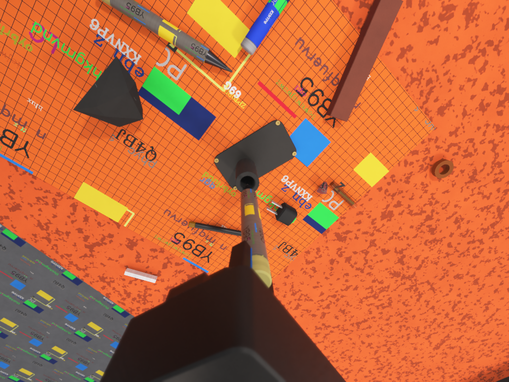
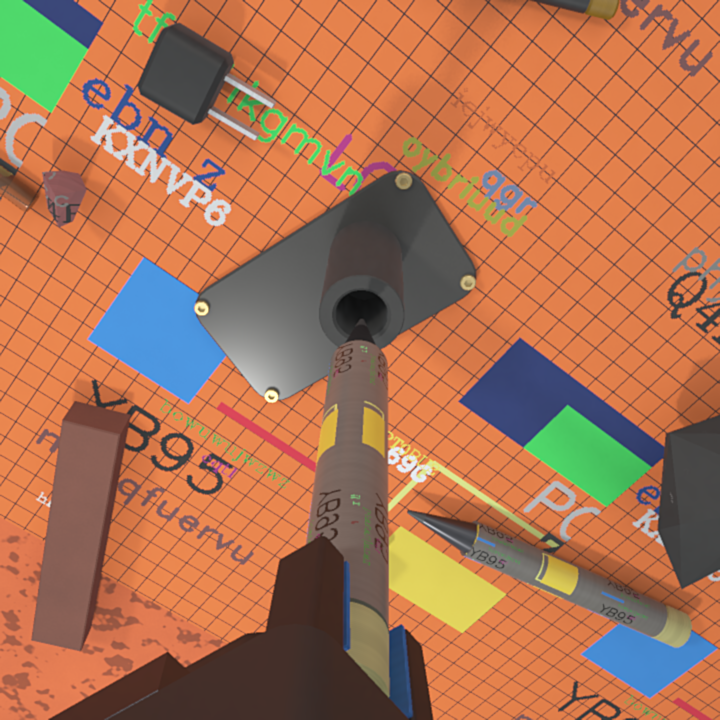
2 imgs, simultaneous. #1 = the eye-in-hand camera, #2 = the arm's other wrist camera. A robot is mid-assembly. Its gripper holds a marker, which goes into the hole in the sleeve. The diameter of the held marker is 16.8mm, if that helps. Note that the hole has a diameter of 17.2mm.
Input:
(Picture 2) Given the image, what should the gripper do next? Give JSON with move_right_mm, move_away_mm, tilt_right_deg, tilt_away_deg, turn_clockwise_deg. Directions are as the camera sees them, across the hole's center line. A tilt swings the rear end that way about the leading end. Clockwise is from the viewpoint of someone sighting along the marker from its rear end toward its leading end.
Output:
{"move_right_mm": -0.2, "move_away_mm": -0.1, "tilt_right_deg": 0, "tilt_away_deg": 0, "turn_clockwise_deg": 0}
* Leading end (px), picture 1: (247, 184)
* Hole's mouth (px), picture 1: (247, 183)
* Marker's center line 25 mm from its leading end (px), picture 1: (248, 193)
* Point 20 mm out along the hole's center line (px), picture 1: (248, 190)
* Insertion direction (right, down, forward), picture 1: [-0.07, -0.40, 0.91]
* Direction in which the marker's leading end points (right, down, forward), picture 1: [-0.07, -0.40, 0.91]
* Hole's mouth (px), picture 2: (361, 315)
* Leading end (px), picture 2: (361, 321)
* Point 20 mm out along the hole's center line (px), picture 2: (359, 342)
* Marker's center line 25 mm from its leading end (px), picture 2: (359, 356)
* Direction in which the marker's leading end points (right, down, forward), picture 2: [0.03, -0.45, 0.89]
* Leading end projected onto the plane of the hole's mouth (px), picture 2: (362, 315)
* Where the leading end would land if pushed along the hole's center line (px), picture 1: (247, 183)
